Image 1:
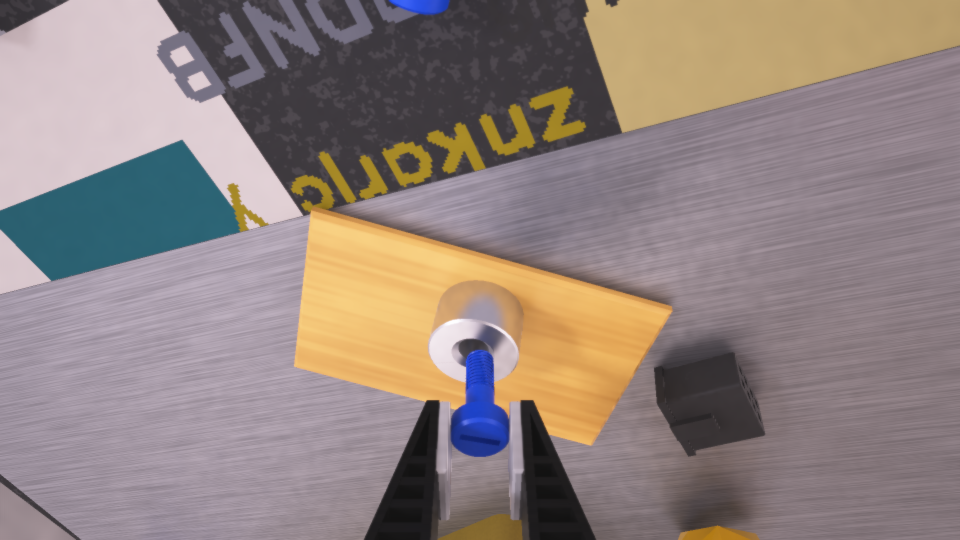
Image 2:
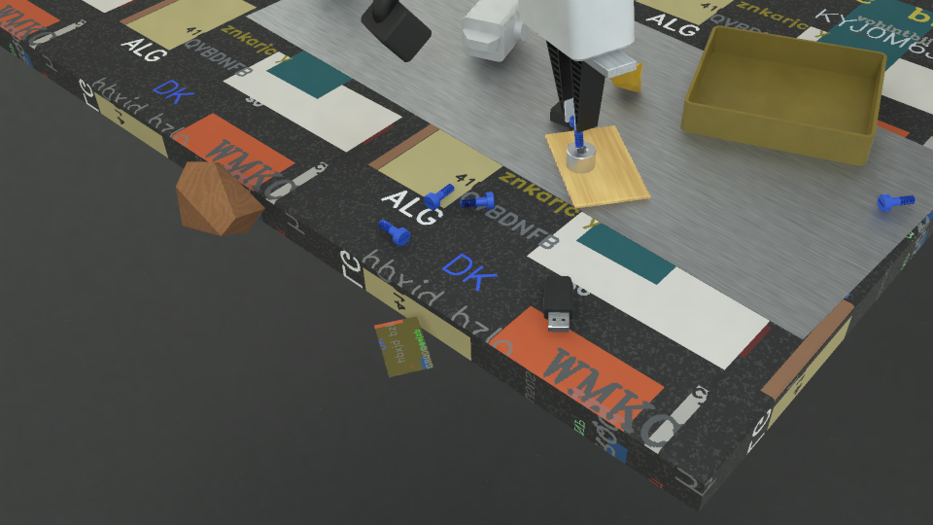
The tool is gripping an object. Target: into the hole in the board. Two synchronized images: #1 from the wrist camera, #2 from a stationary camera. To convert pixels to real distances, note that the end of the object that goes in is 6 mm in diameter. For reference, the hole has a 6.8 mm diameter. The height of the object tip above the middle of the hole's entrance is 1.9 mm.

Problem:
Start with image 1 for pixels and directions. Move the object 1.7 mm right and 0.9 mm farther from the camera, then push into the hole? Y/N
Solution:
No. That move goes the wrong way. Swing the object's rear end 7 deg left and 3 deg farther from the camera, pivoting on its tip. Move the object 1.7 mm left and 0.9 mm farther from the camera. Then slide it straight in.
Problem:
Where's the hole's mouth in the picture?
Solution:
(472, 354)
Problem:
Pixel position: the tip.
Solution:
(479, 359)
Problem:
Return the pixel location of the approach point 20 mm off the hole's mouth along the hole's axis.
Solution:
(458, 427)
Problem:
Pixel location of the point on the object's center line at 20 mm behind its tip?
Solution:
(479, 432)
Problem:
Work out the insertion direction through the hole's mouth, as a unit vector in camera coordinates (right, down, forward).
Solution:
[0.13, -0.63, 0.77]
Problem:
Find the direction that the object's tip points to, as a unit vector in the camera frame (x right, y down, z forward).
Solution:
[0.00, -0.60, 0.80]
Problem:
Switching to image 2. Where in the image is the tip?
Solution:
(579, 145)
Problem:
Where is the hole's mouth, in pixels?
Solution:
(581, 149)
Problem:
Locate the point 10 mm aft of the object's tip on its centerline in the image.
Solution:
(578, 133)
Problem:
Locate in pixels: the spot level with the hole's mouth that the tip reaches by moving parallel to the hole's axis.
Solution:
(579, 148)
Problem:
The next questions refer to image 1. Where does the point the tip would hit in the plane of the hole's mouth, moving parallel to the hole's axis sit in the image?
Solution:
(481, 352)
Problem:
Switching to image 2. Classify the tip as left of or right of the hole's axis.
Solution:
Left
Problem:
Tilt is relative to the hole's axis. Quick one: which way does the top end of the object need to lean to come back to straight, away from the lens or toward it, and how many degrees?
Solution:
Toward the lens, 5°
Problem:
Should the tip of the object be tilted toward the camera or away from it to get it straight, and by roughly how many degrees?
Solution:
Away from the camera, 5°
